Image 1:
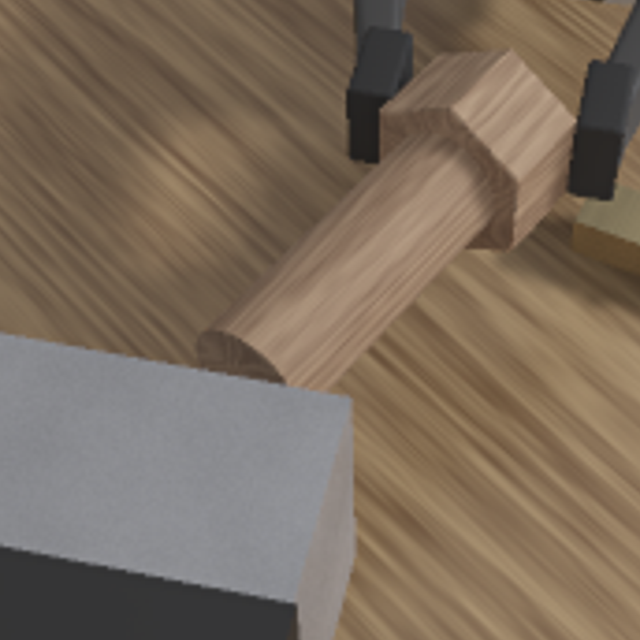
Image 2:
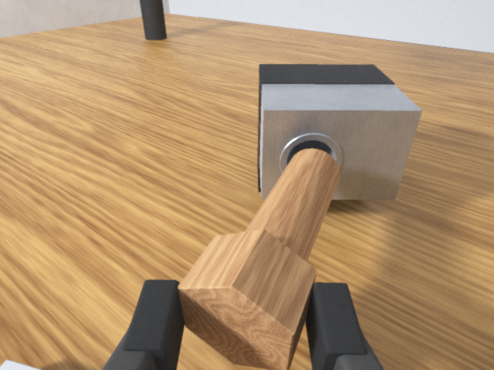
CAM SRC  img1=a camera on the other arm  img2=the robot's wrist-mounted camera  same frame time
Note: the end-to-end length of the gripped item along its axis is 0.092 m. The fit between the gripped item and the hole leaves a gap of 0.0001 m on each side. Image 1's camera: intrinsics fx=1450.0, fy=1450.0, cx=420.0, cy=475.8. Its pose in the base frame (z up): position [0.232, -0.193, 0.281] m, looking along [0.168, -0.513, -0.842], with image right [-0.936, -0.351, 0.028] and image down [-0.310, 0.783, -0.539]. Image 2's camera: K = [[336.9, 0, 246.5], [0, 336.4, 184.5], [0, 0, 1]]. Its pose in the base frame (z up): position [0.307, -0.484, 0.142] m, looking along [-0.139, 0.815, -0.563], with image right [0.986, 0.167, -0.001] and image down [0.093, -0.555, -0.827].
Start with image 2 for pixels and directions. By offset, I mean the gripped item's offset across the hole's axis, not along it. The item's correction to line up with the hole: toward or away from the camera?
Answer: Away
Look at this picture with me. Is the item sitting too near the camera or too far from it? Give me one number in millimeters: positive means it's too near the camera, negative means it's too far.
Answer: +4.0 mm
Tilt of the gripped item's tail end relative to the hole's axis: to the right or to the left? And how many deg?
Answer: left, 23°
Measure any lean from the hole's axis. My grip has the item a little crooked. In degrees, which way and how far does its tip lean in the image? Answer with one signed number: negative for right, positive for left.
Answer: -23°
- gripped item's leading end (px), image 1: (246, 381)
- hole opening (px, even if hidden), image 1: (221, 457)
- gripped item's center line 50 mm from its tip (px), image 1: (396, 231)
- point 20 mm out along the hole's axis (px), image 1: (249, 375)
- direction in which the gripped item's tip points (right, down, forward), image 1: [-0.57, 0.66, -0.48]
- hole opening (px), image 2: (310, 162)
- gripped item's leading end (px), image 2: (314, 171)
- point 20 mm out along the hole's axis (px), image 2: (316, 182)
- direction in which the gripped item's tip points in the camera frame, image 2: [0.41, -0.54, 0.74]
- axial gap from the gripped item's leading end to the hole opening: 15.6 mm
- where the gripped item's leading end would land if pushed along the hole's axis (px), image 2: (309, 155)
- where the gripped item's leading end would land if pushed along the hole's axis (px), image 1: (224, 447)
